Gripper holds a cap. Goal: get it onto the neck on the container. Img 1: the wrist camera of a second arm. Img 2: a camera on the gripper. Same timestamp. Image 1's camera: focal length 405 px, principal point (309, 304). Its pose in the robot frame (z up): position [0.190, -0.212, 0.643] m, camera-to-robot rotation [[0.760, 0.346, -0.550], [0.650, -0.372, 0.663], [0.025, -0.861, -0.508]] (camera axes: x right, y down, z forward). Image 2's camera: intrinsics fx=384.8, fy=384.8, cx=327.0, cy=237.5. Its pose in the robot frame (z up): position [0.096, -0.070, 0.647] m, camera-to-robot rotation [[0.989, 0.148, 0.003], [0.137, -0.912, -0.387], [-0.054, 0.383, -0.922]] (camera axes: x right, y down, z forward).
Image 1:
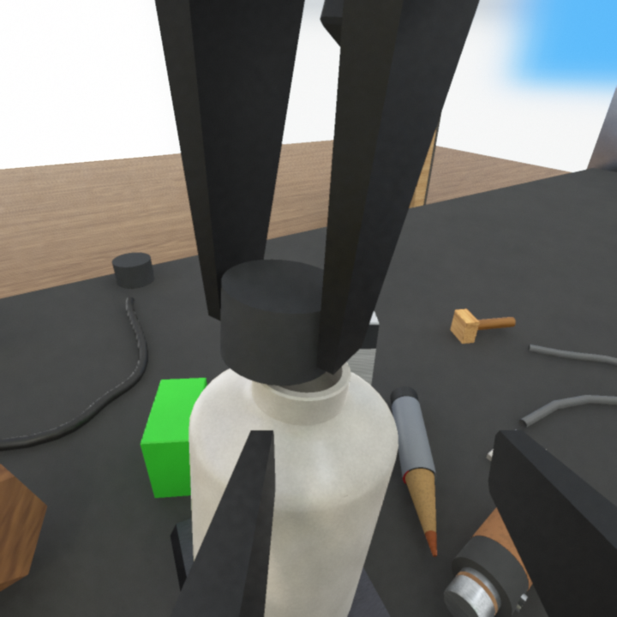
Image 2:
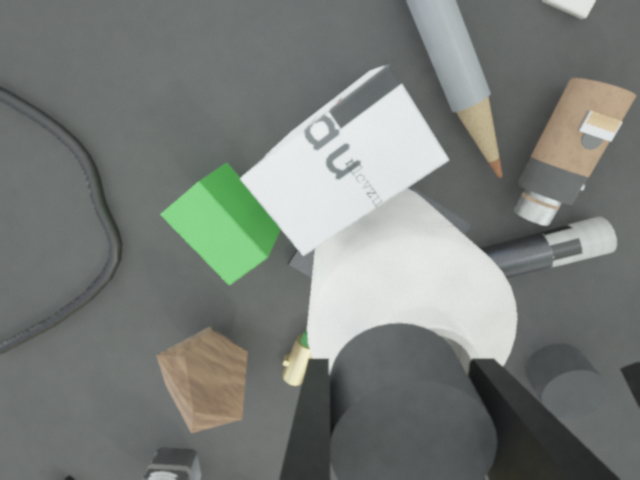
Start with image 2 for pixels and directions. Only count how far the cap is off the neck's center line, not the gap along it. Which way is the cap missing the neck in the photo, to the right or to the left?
It's missing it to the left.
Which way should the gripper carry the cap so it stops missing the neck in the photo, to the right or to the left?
It should carry it to the right.
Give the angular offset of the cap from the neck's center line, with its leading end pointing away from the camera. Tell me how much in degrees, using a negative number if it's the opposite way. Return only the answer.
0
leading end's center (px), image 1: (277, 349)
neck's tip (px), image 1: (302, 365)
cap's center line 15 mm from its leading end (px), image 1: (281, 306)
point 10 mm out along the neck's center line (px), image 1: (306, 337)
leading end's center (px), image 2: (394, 380)
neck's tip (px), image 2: (427, 374)
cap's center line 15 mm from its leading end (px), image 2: (405, 423)
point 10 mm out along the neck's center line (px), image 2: (437, 400)
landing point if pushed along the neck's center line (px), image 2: (393, 375)
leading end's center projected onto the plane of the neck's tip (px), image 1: (277, 354)
